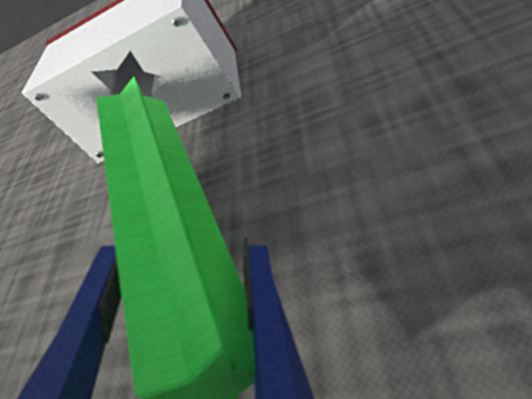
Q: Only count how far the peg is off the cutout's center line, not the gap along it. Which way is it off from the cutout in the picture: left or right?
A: Right
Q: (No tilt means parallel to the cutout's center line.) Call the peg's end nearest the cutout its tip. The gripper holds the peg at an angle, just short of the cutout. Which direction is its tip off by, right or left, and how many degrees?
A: Left, 12 degrees
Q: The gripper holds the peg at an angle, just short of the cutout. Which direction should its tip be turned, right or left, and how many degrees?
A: Right, 12 degrees
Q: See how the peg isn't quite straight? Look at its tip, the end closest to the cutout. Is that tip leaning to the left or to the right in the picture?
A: Left
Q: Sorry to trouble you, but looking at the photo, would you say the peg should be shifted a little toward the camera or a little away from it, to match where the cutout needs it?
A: away
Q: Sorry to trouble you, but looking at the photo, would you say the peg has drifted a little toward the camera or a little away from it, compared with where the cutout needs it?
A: toward
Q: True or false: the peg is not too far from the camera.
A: True
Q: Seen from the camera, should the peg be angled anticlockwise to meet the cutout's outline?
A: Yes
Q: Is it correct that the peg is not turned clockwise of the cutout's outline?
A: No
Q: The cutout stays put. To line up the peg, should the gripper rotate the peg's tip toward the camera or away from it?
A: Rotate the tip 12° toward the camera.
